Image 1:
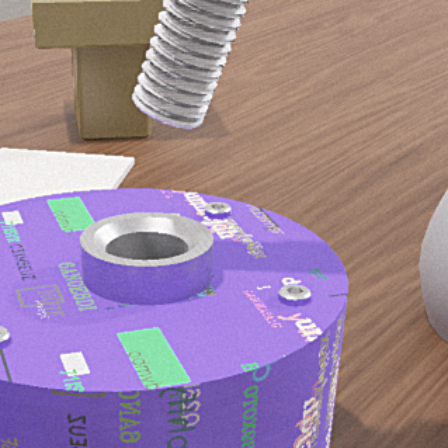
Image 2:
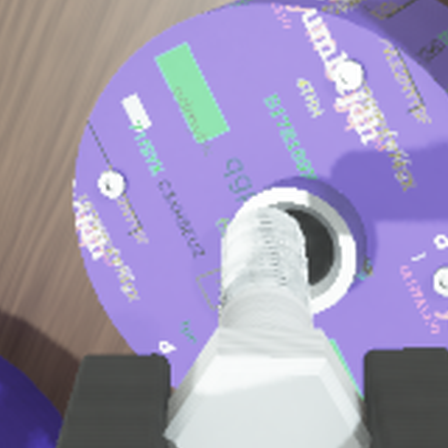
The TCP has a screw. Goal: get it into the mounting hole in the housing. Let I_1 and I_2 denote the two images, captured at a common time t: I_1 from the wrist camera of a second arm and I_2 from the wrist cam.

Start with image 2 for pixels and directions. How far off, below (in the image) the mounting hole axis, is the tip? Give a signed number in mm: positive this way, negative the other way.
-7.7
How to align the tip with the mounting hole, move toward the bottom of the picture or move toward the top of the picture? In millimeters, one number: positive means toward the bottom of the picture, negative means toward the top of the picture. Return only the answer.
7.7
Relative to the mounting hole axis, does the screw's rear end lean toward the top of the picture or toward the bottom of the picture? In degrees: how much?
1 deg down
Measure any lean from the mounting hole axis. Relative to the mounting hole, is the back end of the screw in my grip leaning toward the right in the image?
Yes
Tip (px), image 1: (167, 110)
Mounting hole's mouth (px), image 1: (146, 237)
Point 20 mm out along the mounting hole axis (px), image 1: (144, 111)
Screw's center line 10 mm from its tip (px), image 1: (189, 48)
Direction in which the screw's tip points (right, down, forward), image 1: [-0.34, 0.73, 0.60]
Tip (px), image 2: (263, 244)
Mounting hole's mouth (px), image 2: (291, 252)
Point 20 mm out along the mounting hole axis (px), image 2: (247, 297)
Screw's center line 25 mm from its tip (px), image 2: (265, 315)
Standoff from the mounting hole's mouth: 18.0 mm
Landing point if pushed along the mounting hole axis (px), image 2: (302, 207)
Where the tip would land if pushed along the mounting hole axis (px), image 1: (167, 220)
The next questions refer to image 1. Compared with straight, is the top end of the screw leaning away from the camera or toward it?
Toward
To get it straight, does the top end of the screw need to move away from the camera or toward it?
Away
